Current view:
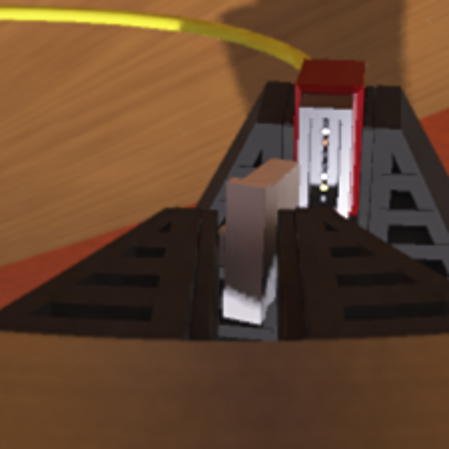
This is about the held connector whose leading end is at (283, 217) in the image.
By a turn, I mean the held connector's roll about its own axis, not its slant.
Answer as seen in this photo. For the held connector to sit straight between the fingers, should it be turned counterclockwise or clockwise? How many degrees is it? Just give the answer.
counterclockwise, 2 degrees
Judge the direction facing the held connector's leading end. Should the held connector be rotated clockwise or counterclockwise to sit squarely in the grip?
clockwise
